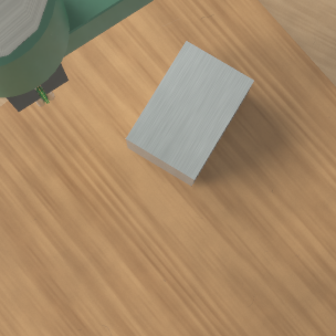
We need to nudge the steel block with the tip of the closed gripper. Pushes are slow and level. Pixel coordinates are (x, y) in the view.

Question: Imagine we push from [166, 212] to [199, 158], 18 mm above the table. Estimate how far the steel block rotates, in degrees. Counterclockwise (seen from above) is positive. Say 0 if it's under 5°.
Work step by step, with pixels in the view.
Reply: In the view, it goes mostly up.
The center of mass is at [189, 115].
The push's line passes right of the center of mass.
Pushing up, right of the center of mass, turns it counterclockwise.
Answer: 14
